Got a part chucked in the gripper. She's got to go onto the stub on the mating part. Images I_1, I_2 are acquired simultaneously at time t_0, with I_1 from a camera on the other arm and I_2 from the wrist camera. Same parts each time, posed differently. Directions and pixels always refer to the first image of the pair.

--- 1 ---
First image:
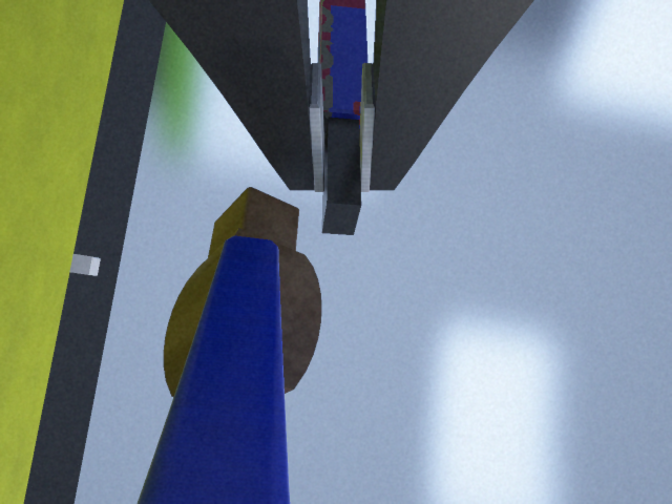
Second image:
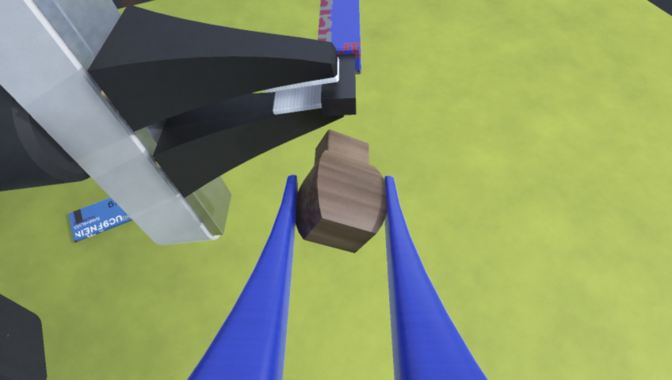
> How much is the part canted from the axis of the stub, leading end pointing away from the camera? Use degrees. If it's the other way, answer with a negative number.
+1
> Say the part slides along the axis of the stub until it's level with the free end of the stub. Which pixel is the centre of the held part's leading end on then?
(256, 214)

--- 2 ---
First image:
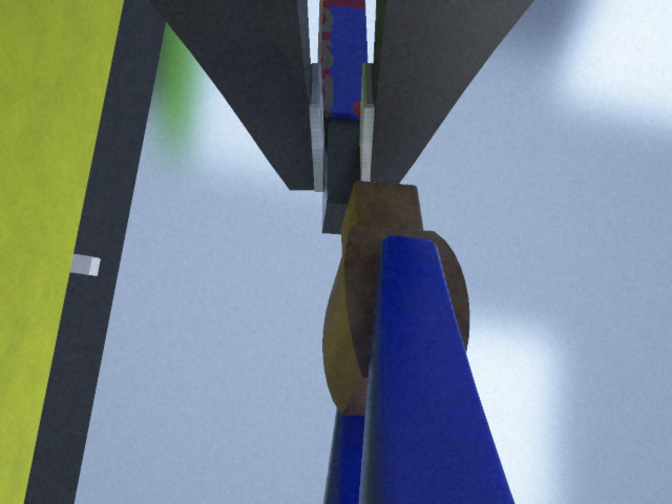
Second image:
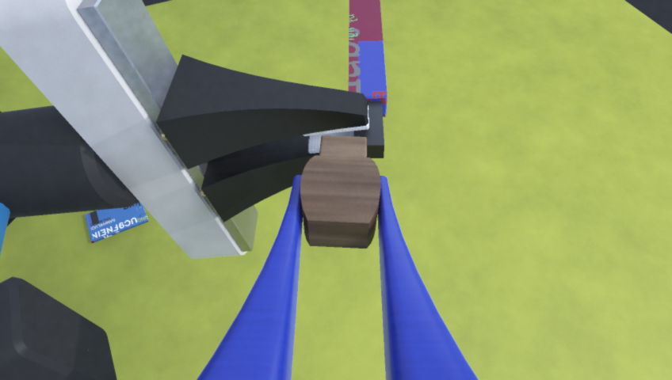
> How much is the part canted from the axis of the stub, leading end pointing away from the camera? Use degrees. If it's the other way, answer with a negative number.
+2
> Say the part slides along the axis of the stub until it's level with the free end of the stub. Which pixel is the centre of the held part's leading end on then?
(376, 195)

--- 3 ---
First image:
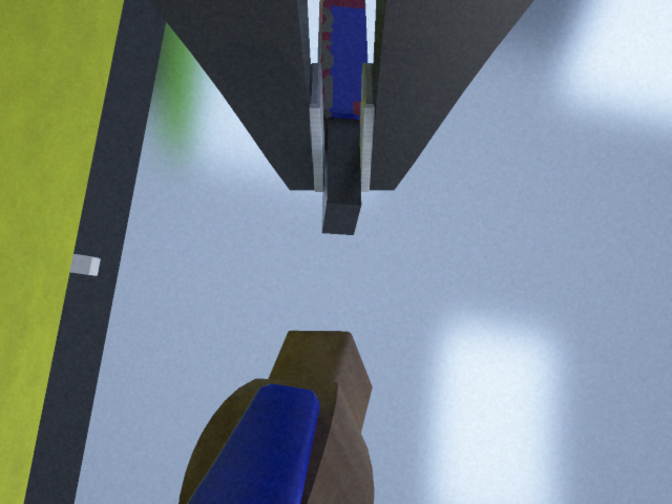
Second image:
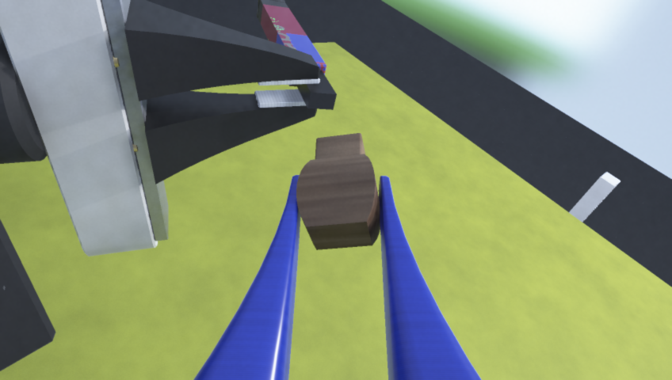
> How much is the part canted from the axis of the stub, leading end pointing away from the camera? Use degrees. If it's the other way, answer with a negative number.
+16
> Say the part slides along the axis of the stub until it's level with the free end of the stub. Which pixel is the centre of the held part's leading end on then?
(332, 216)

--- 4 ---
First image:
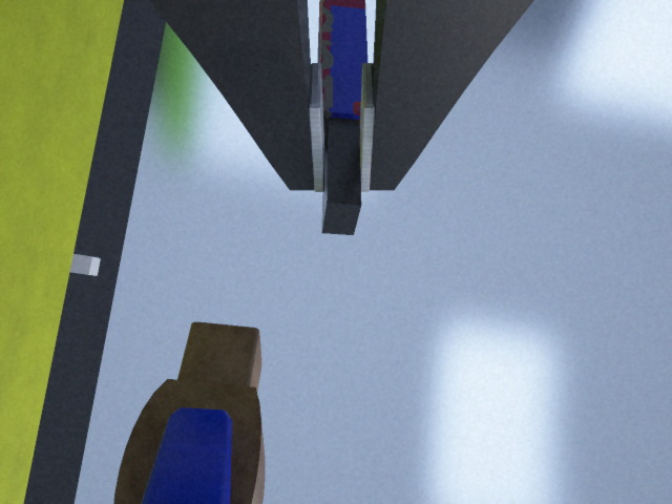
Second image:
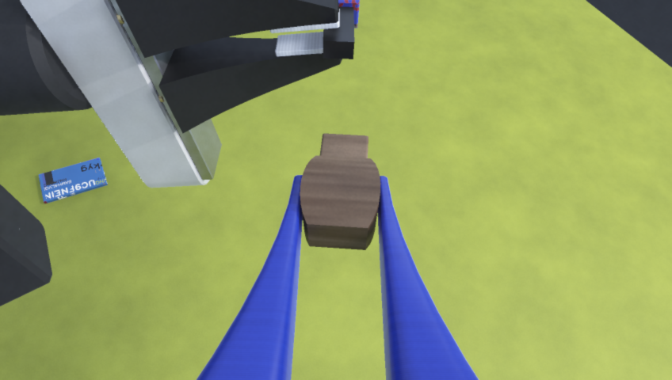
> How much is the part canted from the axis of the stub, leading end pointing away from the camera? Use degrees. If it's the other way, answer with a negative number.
+4
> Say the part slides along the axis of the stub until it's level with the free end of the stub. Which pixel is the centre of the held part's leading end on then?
(243, 222)

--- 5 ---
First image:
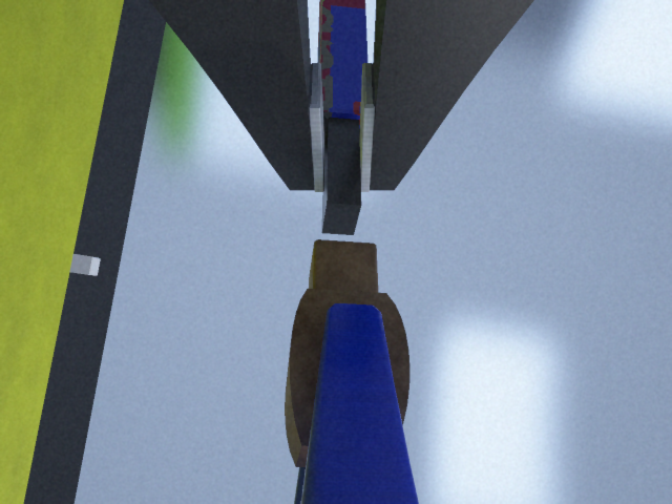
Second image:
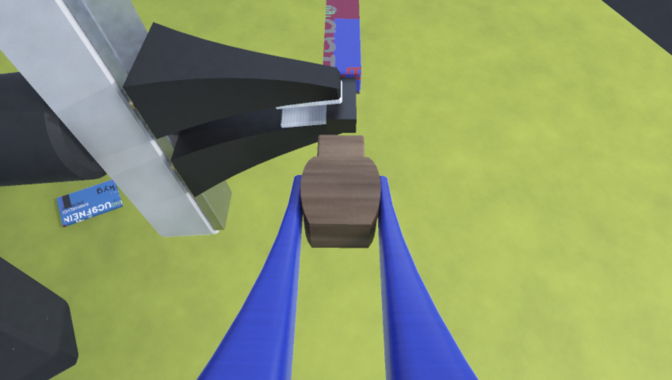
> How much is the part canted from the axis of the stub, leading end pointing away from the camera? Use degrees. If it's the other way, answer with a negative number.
0
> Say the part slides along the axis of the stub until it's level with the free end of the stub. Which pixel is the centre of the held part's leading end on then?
(340, 219)
